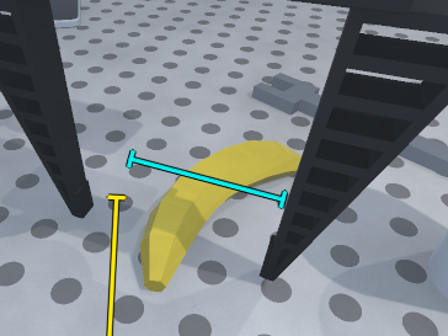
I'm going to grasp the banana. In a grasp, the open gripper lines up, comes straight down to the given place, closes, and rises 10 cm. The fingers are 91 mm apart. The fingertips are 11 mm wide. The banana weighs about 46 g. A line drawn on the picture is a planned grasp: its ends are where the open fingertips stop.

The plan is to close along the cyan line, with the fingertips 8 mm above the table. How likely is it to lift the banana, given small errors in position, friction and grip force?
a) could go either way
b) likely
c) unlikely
b
